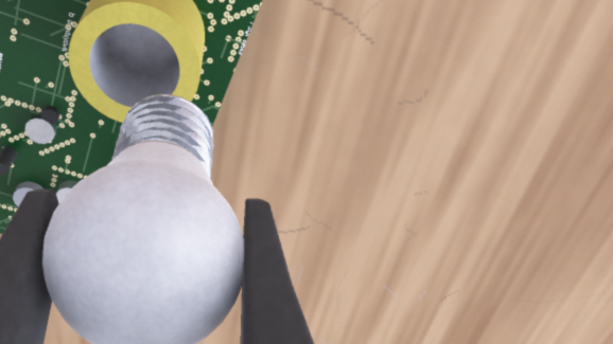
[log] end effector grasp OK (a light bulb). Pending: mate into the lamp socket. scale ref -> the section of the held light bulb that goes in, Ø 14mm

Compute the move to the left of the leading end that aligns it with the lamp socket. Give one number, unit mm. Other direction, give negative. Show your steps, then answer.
Leading end at [168, 133], lamp socket at [135, 67]
Gap along the axis ≈ 19.0 mm
Pushed straight in, it lands at [178, 77]
Its miss has a component of 44.7 px to the right
Scale that way ≈ 5.99 px/mm
Offset = 44.7 / 5.99 = 7.5 mm
Answer: 7.5
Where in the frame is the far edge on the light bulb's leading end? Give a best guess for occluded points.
[158, 169]
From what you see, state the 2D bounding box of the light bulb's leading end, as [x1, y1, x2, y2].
[123, 93, 212, 171]
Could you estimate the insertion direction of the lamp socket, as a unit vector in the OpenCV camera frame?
[-0.02, -0.66, 0.75]
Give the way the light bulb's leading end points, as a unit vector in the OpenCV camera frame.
[-0.03, -0.66, 0.75]
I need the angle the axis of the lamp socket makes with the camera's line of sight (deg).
26
